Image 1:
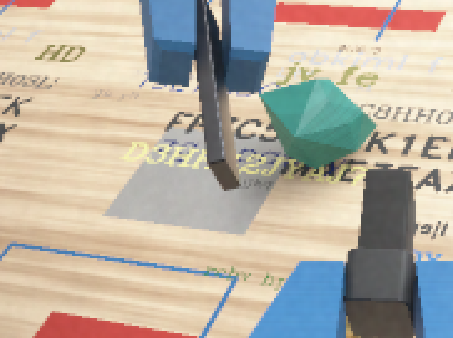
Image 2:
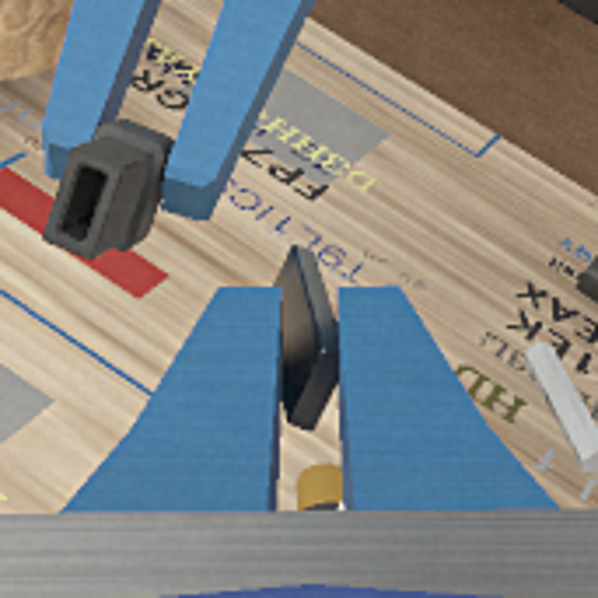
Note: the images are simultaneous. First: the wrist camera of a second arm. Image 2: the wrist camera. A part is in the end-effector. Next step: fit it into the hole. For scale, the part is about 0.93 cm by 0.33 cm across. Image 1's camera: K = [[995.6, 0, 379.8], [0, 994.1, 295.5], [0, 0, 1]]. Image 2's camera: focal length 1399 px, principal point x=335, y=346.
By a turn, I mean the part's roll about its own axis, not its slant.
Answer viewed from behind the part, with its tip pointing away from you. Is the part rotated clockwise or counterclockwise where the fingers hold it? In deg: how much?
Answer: clockwise, 26 degrees
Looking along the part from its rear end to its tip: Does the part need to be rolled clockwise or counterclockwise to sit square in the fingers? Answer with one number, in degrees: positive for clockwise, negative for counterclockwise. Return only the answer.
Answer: -26
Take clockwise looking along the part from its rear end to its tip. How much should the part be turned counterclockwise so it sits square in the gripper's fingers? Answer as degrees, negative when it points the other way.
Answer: 26
